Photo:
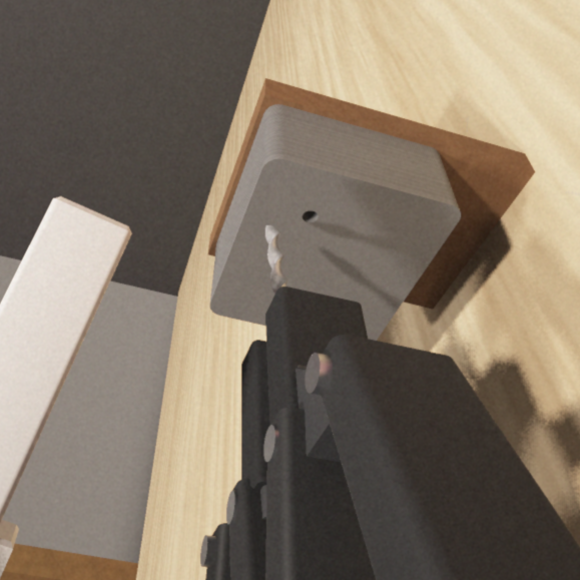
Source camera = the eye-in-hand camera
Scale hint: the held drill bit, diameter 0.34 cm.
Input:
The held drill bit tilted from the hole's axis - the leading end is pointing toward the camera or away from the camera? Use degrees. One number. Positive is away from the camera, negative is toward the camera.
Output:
8
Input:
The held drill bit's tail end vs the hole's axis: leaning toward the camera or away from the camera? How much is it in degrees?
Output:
toward, 8 degrees
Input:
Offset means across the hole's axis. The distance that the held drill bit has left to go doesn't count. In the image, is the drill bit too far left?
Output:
Yes
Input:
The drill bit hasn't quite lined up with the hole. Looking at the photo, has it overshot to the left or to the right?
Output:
It has overshot to the left.
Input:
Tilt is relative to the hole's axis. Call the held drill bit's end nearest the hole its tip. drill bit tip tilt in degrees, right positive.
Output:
-5
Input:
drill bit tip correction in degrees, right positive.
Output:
5
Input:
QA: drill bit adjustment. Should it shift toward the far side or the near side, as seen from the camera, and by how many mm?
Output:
Far side, 3 mm
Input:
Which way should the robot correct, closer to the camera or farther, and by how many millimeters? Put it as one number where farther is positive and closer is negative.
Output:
+3 mm
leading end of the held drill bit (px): (272, 229)
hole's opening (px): (310, 216)
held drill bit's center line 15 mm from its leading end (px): (277, 269)
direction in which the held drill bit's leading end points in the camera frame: [-0.03, -0.52, 0.85]
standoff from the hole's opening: 8 mm
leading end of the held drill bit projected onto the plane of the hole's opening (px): (272, 206)
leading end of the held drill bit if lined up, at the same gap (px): (311, 239)
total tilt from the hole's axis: 9 degrees
